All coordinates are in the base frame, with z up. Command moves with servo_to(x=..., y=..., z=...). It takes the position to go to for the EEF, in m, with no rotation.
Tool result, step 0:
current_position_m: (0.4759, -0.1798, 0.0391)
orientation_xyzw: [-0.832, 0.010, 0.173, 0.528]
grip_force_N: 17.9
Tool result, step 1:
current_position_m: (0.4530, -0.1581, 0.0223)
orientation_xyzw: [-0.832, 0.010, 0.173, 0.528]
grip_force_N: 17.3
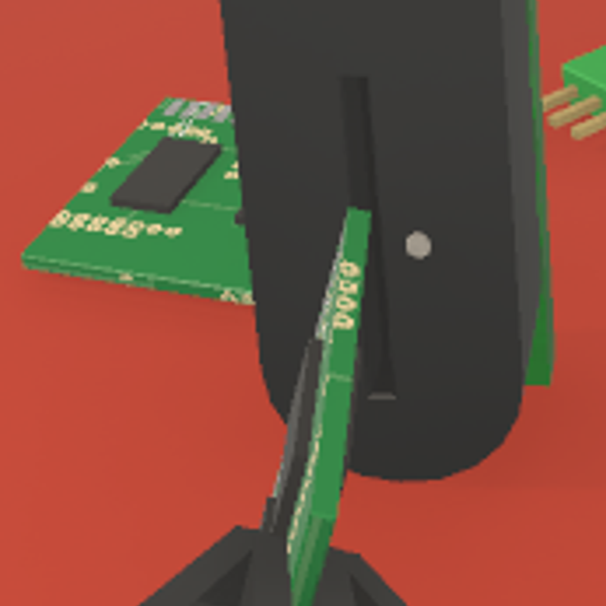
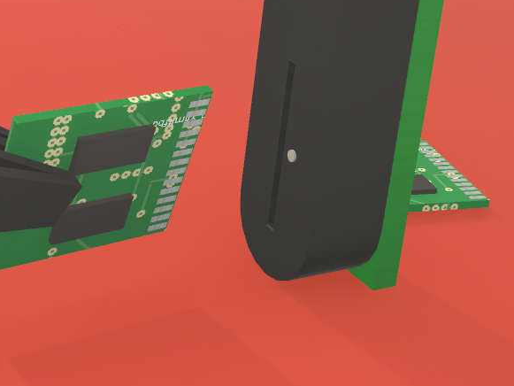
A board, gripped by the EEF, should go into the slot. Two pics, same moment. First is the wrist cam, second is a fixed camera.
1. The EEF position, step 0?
(0.4759, -0.1798, 0.0391)
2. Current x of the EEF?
0.4530 m
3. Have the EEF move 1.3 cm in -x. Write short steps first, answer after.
Now at (0.4530, -0.1581, 0.0223)
Move by (-0.0130, 0.0000, 0.0000)
x: 0.4530 - 0.0130 = 0.4400
y: -0.1581 + 0.0000 = -0.1581
z: 0.0223 + 0.0000 = 0.0223
Answer: servo_to(x=0.4400, y=-0.1581, z=0.0223)
